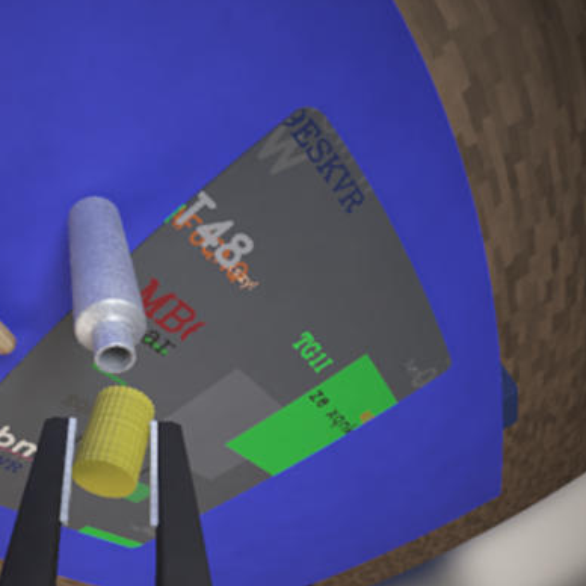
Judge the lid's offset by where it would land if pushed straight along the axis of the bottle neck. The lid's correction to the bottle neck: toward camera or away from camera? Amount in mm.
Away from camera, 1 mm.
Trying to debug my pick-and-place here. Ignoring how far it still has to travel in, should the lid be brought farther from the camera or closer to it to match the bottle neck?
Farther
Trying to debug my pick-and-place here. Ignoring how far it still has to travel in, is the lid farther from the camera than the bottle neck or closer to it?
Closer
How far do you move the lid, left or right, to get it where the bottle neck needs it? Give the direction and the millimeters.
1 mm left
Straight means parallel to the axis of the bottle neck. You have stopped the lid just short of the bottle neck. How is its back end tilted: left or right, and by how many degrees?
Left, 19°
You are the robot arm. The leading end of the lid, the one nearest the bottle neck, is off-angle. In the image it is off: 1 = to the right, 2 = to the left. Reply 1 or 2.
1
